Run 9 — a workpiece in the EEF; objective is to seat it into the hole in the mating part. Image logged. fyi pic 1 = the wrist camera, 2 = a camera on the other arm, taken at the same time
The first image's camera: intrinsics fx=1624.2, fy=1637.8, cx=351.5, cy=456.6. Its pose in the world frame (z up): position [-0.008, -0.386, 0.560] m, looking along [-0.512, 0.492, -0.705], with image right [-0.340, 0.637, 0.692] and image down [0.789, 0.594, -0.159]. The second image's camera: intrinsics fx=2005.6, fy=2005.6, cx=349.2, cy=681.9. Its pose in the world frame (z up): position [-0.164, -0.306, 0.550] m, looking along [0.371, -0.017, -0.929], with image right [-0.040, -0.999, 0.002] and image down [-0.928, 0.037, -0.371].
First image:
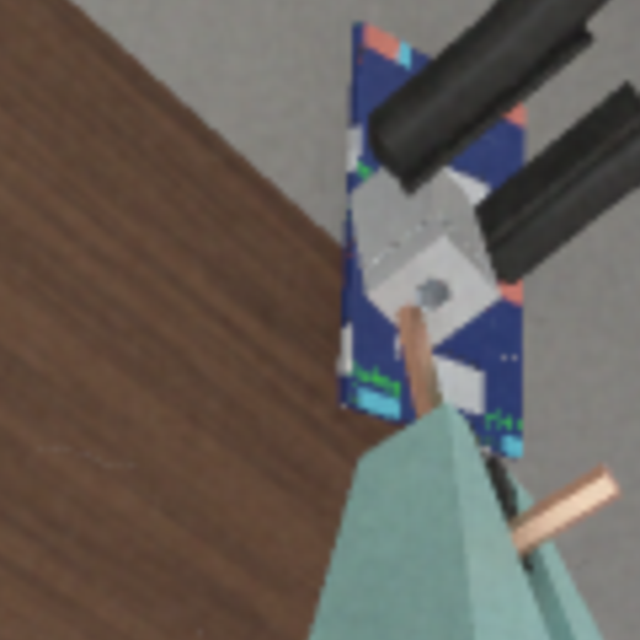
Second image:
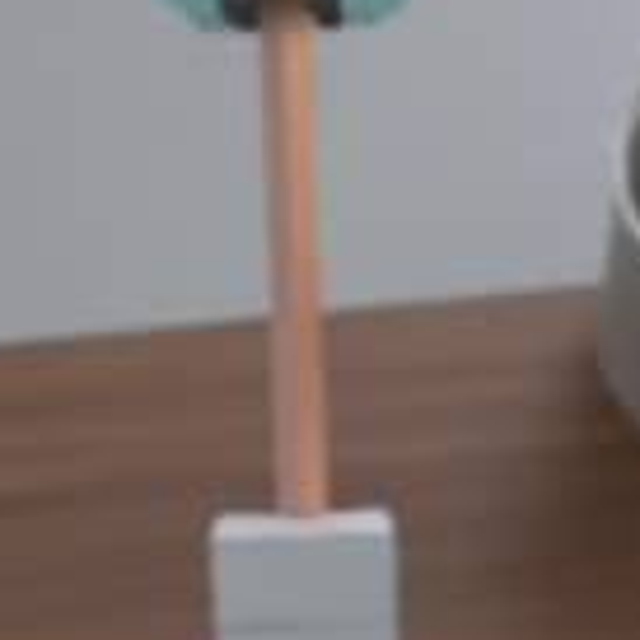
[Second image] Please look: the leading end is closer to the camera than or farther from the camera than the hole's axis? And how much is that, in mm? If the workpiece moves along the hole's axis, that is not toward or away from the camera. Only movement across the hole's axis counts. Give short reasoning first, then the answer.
The second image: leading end at [303, 515], hole at [302, 524]
The first image: leading end at [409, 315], hole at [433, 296]
Let g be the gap along the axis, d the offset away from the second image's camera, and s the offset to the right in the second image
s ≈ 0.1 mm
In the second image it looks 0.5 mm out along the axis: 0.99 g + 0.11 d = 0.5
In the first image it looks -3.1 mm across the axis (right is positive): -0.9 d - 0.44 s = -3.1
Solving: g = 0.1 mm, d = 3.4 mm
=> farther, 3.4 mm
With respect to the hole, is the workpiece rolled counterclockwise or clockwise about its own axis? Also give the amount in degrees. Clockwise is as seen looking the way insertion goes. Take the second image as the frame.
Unclear from this view: somewhere between 9° clockwise and 31° counterclockwise. I'd look again from closer, or from another side.
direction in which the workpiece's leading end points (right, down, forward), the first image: [-0.08, -0.58, 0.81]
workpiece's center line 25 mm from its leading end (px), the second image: [286, 75]
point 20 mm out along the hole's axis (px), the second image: [288, 164]
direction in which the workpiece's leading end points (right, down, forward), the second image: [0.03, 0.98, 0.19]
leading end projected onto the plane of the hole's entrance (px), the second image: [303, 517]
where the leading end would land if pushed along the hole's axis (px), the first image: [408, 314]
